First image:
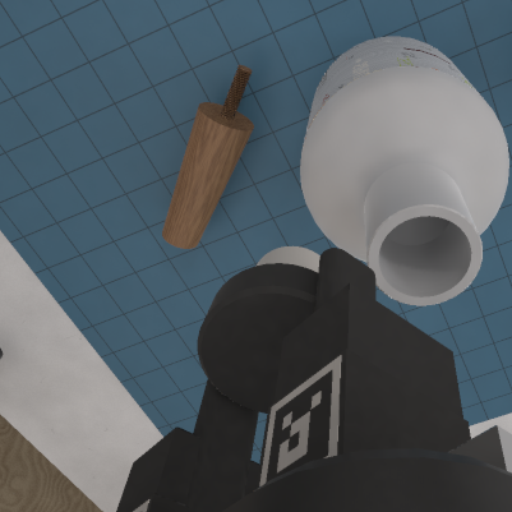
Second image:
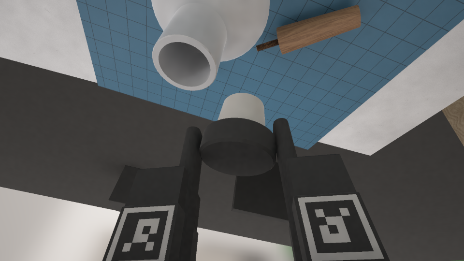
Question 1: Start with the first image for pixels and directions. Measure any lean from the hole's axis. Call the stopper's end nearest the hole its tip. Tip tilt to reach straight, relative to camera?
2° toward the camera.
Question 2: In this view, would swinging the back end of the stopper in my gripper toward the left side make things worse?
Yes
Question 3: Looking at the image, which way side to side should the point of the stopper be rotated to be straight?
Left
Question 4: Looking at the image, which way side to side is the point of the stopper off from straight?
Right
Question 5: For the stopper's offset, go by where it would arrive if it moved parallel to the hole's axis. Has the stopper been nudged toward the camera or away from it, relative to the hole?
Away from it
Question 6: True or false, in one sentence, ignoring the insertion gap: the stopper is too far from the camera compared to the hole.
True, it is too far from the camera.
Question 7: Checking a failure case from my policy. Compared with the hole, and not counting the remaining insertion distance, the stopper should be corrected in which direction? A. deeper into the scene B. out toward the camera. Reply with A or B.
B
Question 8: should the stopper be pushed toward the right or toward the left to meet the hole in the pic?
toward the right
